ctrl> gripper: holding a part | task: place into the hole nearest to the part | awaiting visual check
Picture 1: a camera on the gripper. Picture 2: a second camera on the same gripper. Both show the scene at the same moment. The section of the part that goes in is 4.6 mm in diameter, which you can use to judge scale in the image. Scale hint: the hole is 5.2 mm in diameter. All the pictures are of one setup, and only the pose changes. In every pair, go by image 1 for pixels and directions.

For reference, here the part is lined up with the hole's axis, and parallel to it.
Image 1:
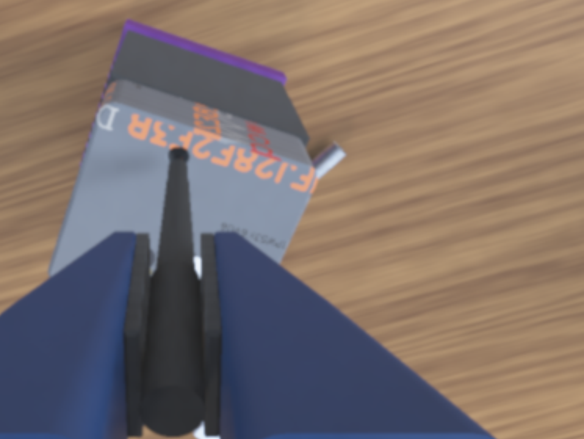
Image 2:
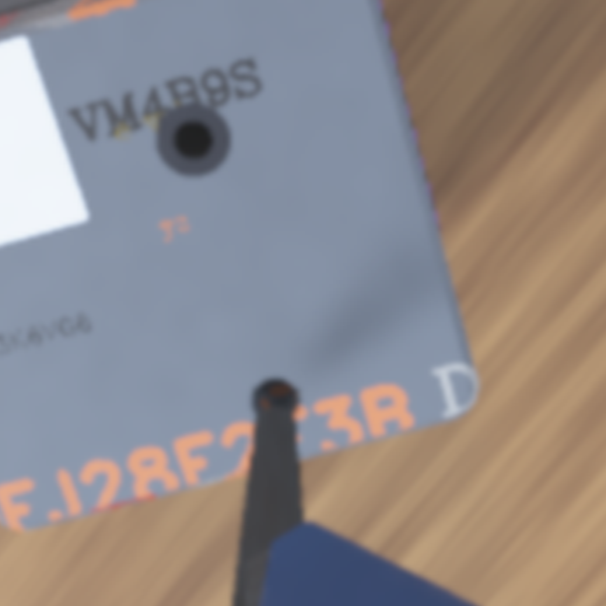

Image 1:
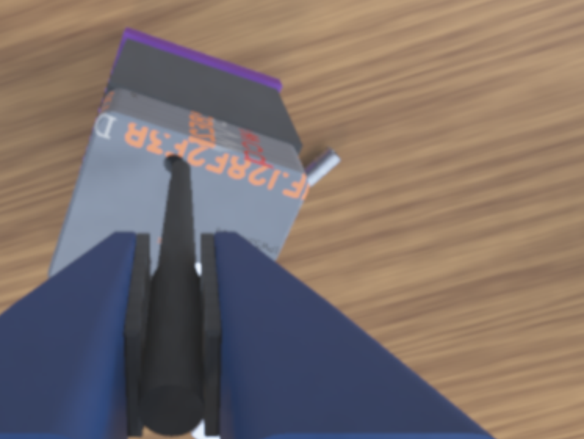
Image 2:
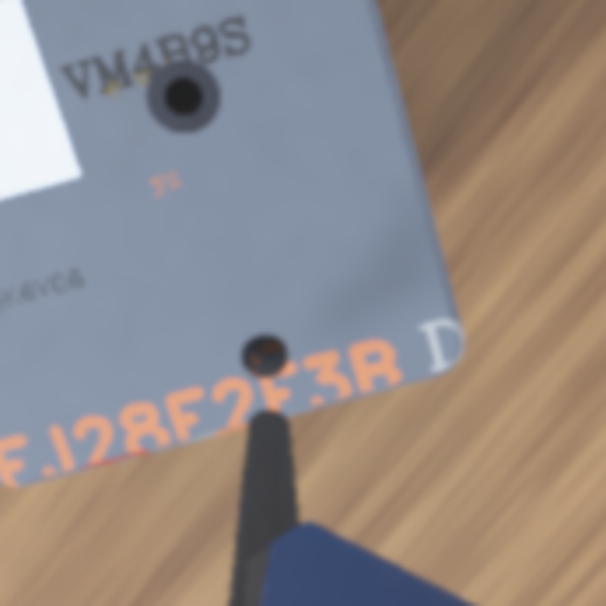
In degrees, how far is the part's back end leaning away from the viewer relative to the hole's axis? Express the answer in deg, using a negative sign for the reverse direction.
0
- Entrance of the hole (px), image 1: (173, 164)
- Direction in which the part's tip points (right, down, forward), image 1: [0.01, -0.33, 0.94]

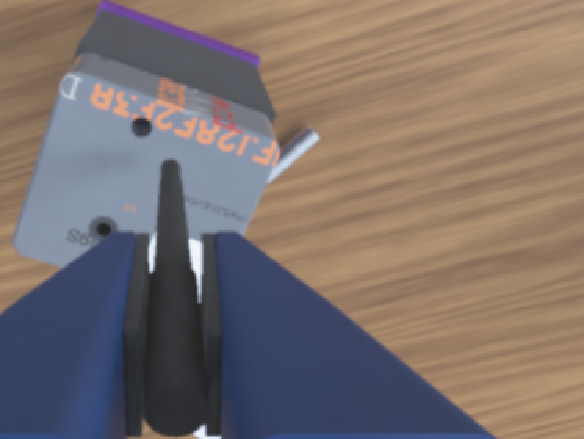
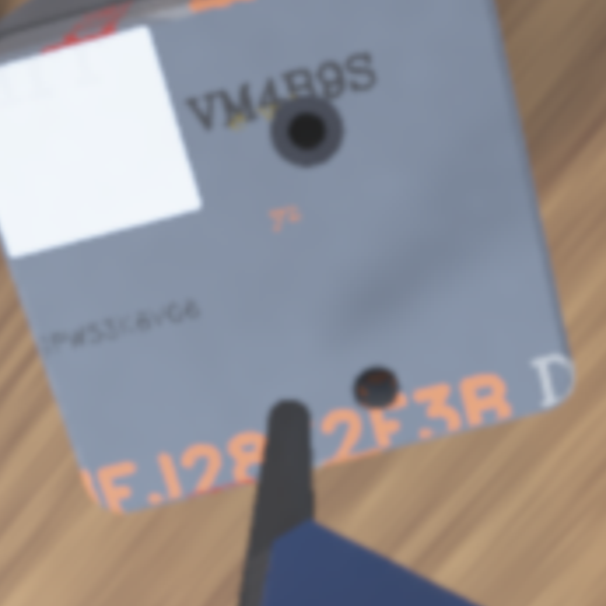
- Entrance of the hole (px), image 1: (140, 127)
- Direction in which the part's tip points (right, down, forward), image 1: [-0.03, -0.34, 0.94]

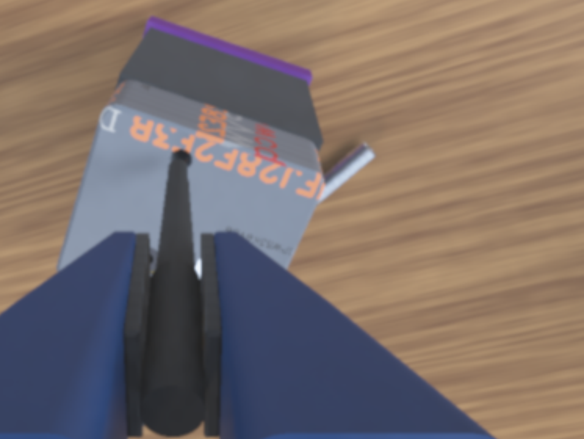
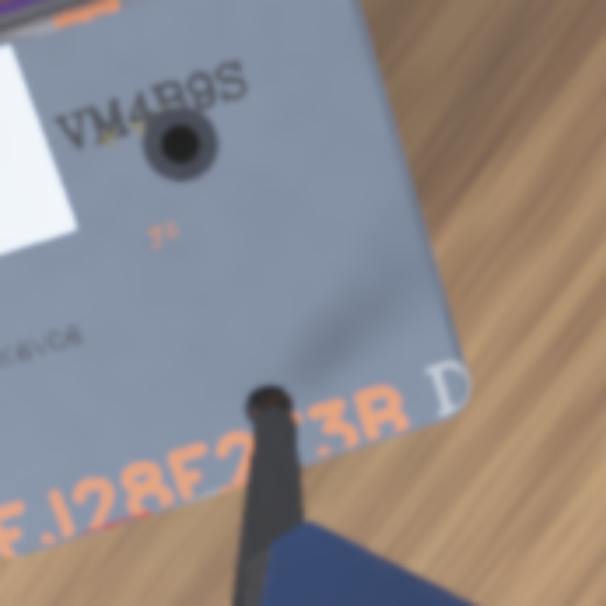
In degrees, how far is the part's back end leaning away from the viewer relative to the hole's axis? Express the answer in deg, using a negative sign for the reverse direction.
-2
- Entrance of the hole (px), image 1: (180, 159)
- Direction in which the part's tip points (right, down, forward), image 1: [0.00, -0.33, 0.94]

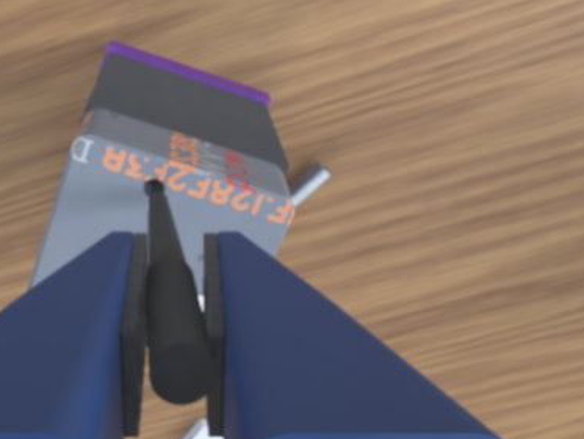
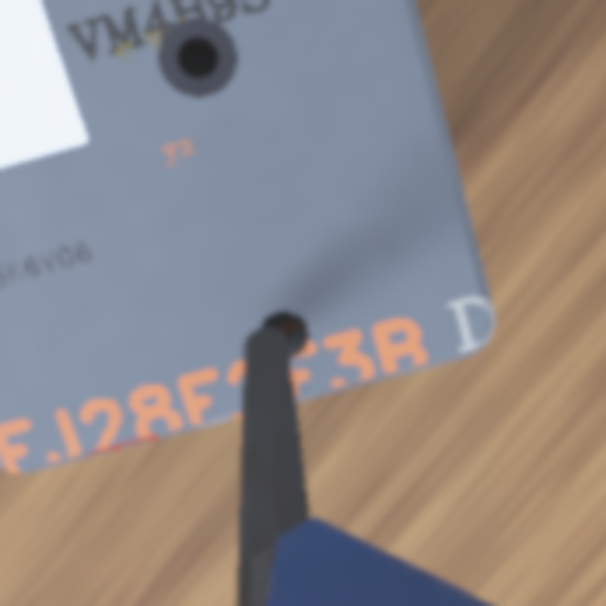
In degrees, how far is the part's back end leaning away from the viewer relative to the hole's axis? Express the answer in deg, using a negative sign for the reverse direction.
-11
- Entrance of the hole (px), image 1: (153, 188)
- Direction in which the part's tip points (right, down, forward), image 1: [-0.08, -0.15, 0.98]
